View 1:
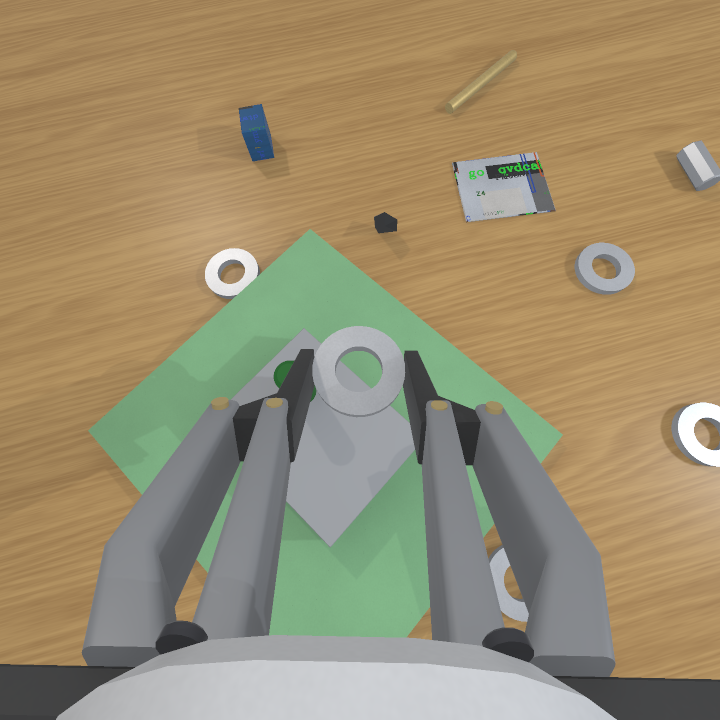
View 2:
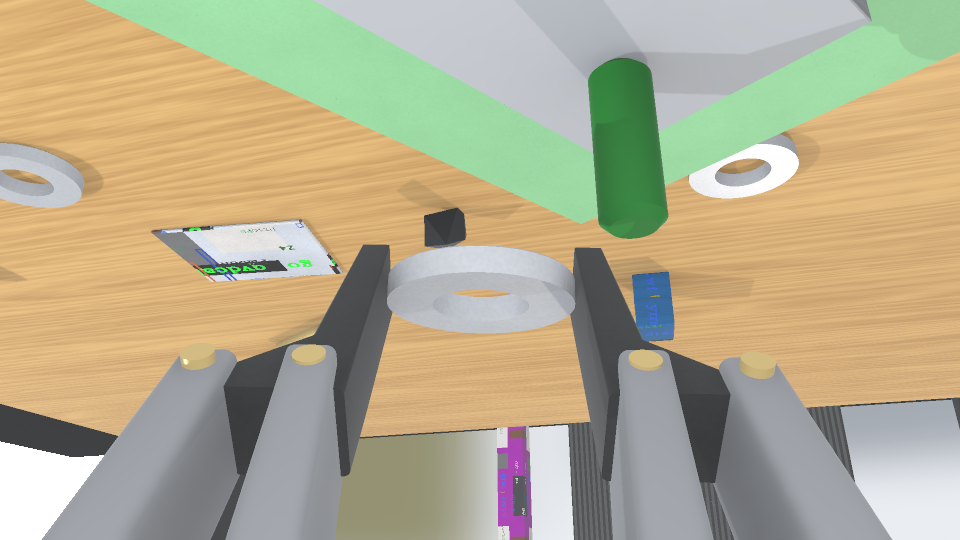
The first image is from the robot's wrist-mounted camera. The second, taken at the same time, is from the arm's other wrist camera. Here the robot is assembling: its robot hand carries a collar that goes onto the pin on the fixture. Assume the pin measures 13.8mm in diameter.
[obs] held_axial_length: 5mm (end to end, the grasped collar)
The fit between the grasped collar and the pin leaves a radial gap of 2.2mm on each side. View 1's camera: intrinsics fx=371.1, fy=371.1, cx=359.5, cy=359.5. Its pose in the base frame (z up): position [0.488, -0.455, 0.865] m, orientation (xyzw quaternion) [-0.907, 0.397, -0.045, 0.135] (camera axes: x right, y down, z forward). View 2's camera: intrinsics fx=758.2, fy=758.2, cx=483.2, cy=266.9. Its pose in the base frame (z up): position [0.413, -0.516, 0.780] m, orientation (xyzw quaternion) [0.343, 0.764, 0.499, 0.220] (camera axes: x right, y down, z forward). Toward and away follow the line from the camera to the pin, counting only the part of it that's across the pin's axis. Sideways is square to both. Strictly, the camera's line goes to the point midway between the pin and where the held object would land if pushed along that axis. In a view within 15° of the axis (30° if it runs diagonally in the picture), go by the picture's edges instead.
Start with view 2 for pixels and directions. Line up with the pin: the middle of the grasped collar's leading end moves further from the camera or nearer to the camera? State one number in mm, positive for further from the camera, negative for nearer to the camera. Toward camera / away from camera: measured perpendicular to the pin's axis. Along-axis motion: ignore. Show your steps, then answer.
View 2: leading end at (481, 281), pin at (633, 228)
View 1: leading end at (358, 372), pin at (288, 374)
Let g be the gap along the axis, d the offset away from view 2's camera, and s the offset to the right in view 2
s ≈ -30.0 mm
In view 2 it looks 7.1 mm out along the axis: 0.9 g + 0.44 d + 0.05 s = 7.1
In view 1 it looks -17.0 mm out along the axis: 0.32 g + 0.76 d + 0.56 s = -17.0
Solving: g = 12.2 mm, d = -5.4 mm
Answer: 5.4
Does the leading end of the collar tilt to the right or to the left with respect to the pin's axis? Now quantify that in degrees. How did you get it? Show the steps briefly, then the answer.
Leading end at (481, 281)
10 mm back along its center line: (480, 331)
If it were straight, that would be at (481, 331)
The difference has a component of 1.4 px to the left
At about 5.38 px/mm, that's 1.4 / 5.38 = 0.3 mm
Its tail end leans asin(0.3 / 10) = 2° that way, so its leading end points to the right
Answer: right, 2 deg
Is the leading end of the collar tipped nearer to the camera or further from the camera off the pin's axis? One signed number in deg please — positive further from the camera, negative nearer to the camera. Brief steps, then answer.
Leading end at (481, 281)
10 mm back along its center line: (480, 331)
If it were straight, that would be at (481, 331)
The difference has a component of 0.6 px further from the camera
At about 1.86 px/mm, that's 0.6 / 1.86 = 0.3 mm
Its tail end leans asin(0.3 / 10) = 2° that way, so its leading end points nearer to the camera
Answer: -2
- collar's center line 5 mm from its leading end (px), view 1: (358, 368)
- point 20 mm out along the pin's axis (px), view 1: (277, 361)
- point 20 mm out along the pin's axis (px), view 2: (643, 323)
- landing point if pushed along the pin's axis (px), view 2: (481, 224)
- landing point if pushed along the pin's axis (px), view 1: (359, 379)
